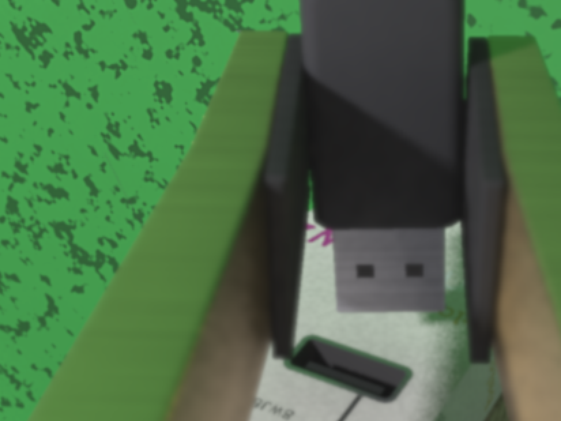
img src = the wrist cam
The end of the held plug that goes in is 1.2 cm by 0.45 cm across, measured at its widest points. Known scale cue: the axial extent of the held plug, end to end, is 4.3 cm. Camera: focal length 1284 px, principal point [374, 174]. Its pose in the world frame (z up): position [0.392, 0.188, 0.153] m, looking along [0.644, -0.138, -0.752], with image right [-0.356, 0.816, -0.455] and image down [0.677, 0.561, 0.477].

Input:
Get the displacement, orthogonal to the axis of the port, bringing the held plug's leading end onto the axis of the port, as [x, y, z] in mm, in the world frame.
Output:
[1.1, -2.6, 4.9]
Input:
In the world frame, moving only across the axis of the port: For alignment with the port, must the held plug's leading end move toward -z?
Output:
No
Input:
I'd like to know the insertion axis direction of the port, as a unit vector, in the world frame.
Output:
[0.92, 0.39, 0.00]
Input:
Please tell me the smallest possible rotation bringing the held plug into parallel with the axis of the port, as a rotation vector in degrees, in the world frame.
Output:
[0, 1, -3]
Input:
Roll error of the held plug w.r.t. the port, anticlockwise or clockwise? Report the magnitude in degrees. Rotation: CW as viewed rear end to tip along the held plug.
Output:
Anticlockwise, 26 deg
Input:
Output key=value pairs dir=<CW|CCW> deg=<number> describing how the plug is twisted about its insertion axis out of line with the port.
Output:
dir=CCW deg=26
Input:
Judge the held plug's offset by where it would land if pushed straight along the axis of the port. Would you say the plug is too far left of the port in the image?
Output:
No
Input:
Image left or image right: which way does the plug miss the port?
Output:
Image right
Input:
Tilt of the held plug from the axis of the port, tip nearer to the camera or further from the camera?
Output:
Nearer
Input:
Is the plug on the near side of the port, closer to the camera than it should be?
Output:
No
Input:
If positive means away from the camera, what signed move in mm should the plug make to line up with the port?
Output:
-3.1 mm
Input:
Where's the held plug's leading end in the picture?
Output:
[391, 301]
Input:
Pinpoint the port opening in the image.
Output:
[347, 368]
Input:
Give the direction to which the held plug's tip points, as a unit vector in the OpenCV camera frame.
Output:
[0.03, 0.86, 0.50]
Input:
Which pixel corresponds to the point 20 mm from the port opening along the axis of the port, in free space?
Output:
[348, 221]
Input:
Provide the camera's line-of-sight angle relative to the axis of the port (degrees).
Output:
49 deg
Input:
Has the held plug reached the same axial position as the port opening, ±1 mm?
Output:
No
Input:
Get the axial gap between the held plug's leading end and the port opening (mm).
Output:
7.1 mm
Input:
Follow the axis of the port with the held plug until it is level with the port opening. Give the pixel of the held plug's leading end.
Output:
[389, 350]
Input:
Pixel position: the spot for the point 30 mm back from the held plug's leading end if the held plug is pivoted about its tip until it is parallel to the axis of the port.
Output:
[397, 62]
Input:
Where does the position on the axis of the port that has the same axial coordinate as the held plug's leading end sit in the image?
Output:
[347, 318]
